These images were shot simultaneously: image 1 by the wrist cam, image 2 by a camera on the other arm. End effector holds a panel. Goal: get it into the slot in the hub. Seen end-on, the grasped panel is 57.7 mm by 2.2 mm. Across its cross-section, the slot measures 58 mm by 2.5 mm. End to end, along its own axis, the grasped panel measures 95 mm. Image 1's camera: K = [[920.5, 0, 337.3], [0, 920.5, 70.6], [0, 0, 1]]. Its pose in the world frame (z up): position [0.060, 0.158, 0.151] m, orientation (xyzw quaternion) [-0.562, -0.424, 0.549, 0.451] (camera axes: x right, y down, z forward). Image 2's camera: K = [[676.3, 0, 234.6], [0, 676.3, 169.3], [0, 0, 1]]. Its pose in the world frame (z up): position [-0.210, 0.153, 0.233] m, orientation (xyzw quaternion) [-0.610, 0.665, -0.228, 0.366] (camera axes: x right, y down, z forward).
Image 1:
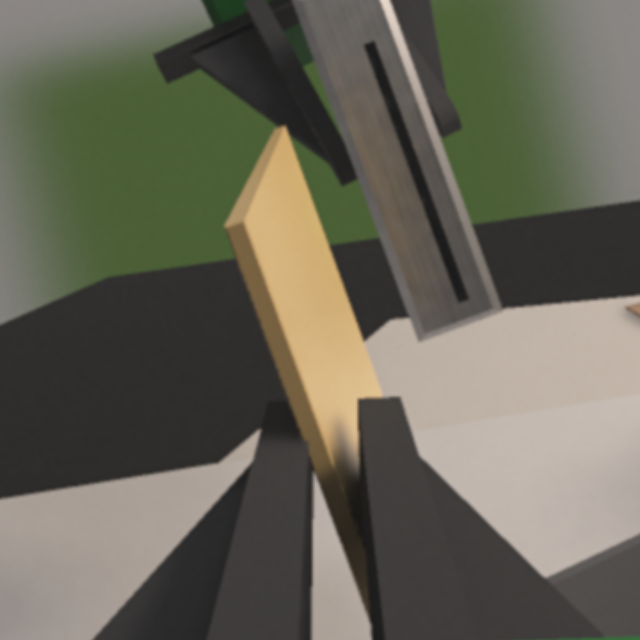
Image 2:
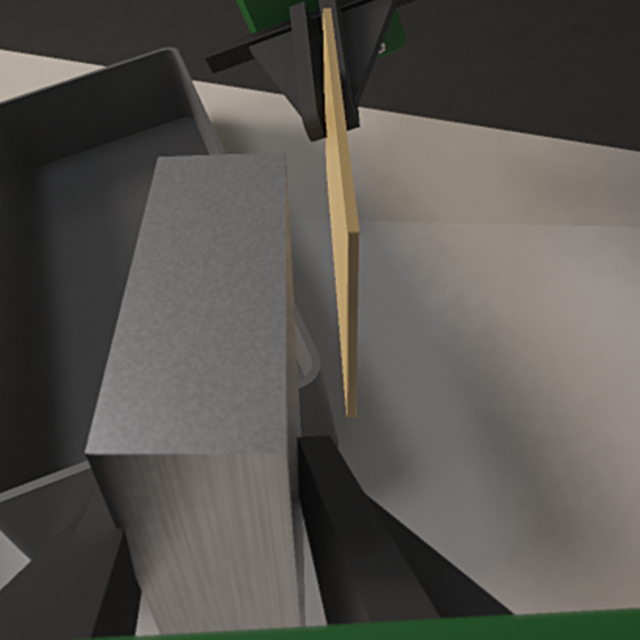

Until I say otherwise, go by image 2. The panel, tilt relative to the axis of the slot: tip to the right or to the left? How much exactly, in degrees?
0 degrees

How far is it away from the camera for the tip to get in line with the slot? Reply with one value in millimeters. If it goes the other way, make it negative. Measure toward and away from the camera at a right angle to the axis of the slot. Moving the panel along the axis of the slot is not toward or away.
-8.9

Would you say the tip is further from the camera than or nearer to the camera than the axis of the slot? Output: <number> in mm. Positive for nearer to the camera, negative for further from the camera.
-8.9

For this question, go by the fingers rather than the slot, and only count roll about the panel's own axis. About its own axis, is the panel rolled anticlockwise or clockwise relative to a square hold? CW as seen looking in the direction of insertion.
anticlockwise

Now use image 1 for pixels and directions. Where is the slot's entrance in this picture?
(416, 172)

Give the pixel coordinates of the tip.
(328, 261)

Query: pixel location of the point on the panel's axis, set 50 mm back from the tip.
(330, 343)

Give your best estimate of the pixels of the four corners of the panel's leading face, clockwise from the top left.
(275, 130), (285, 127), (380, 389), (370, 393)

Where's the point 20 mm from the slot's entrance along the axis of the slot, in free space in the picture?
(427, 188)

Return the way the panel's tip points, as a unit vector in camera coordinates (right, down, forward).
[-0.02, -0.04, 1.00]

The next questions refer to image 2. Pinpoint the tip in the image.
(352, 336)

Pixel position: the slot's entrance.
(232, 333)

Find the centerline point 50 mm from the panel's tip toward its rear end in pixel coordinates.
(337, 183)

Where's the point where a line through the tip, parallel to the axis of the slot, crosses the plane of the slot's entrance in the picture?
(355, 363)

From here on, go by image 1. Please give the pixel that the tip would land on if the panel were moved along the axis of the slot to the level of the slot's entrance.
(328, 253)
